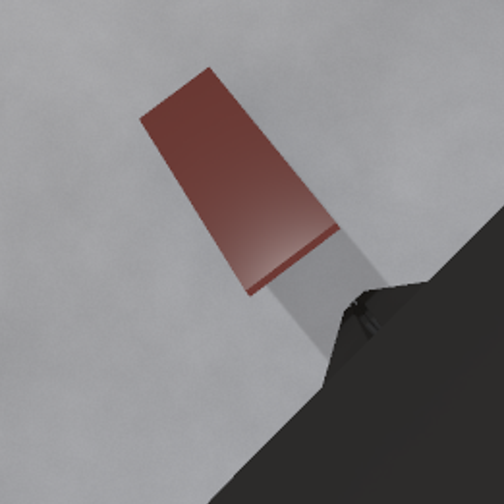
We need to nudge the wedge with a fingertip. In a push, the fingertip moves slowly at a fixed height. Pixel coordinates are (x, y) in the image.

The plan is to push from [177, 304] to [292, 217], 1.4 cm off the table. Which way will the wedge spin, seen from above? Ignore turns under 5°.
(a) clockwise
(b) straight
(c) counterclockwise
c
